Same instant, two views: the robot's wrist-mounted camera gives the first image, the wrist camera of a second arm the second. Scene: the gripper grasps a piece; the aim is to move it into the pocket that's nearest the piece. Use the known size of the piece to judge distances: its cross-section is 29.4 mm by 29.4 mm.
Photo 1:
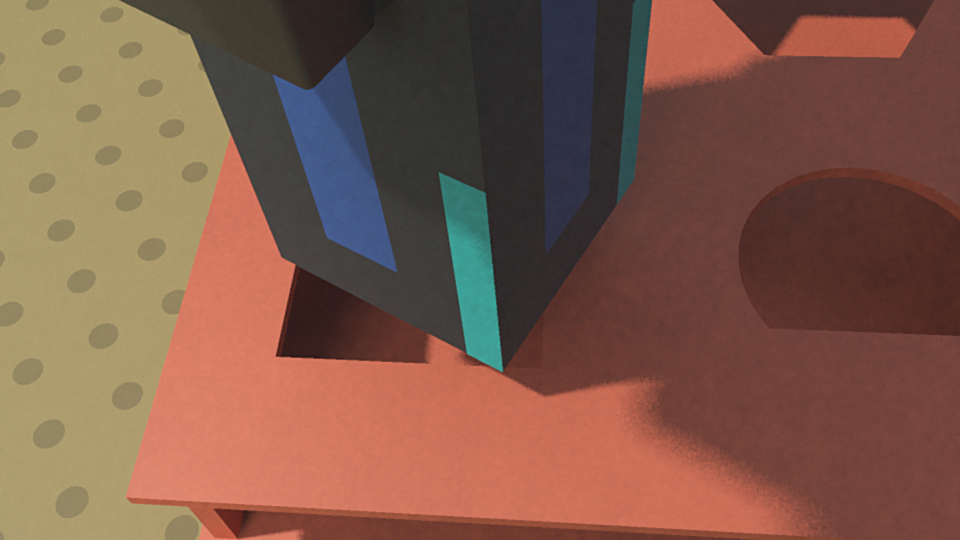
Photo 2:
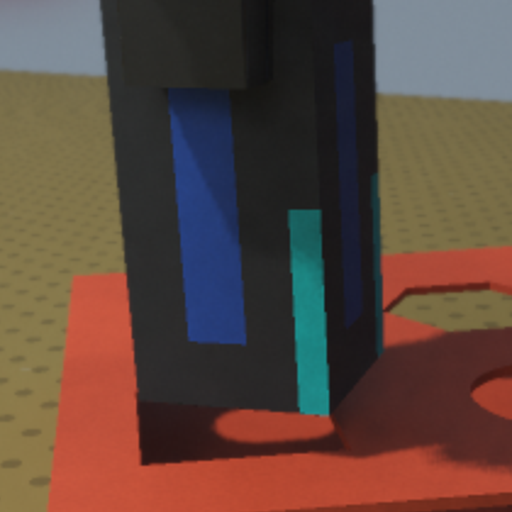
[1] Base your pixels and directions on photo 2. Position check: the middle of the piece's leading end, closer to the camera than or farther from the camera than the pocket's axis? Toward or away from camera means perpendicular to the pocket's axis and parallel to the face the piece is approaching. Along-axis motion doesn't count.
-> farther
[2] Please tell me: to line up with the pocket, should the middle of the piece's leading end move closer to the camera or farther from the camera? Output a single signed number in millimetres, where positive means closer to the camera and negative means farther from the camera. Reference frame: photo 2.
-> 1.0
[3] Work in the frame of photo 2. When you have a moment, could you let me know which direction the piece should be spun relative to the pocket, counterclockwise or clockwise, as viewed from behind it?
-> Counterclockwise
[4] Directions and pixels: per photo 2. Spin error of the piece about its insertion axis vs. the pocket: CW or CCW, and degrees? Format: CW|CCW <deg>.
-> CW 28
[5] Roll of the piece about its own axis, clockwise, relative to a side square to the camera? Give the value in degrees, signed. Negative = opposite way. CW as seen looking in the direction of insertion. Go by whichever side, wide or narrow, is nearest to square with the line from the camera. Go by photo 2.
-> 21
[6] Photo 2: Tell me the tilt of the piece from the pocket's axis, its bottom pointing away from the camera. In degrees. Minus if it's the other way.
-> -1
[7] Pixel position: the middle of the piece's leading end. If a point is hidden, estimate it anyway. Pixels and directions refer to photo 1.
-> (460, 218)
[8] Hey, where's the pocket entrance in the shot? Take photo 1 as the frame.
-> (421, 252)
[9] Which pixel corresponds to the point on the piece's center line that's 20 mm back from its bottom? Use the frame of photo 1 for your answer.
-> (443, 92)
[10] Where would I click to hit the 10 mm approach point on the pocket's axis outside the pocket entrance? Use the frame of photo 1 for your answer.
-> (412, 201)
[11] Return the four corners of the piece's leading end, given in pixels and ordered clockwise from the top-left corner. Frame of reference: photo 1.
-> (426, 94), (634, 180), (502, 372), (281, 258)
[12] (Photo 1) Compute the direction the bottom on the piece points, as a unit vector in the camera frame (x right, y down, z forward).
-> [0.07, 0.57, 0.82]
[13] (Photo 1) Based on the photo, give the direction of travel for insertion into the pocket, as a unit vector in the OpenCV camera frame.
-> [0.05, 0.55, 0.83]
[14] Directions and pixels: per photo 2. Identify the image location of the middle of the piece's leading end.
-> (266, 375)
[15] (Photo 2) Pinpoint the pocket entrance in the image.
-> (235, 418)
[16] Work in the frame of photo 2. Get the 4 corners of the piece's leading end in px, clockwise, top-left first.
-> (138, 401), (215, 341), (384, 351), (329, 416)
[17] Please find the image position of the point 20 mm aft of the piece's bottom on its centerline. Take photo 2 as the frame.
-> (258, 248)
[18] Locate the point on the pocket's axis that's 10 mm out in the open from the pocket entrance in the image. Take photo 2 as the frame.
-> (232, 357)
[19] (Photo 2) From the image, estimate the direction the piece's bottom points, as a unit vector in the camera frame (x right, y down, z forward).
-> [0.08, 0.96, 0.28]
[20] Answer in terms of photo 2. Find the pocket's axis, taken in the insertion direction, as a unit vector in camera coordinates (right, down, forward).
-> [0.05, 0.95, 0.30]
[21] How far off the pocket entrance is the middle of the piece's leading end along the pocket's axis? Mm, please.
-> 6.6 mm
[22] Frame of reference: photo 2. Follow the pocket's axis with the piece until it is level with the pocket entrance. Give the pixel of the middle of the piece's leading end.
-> (267, 414)
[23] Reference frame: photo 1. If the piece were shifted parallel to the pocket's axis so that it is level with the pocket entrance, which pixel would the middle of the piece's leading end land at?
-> (463, 251)
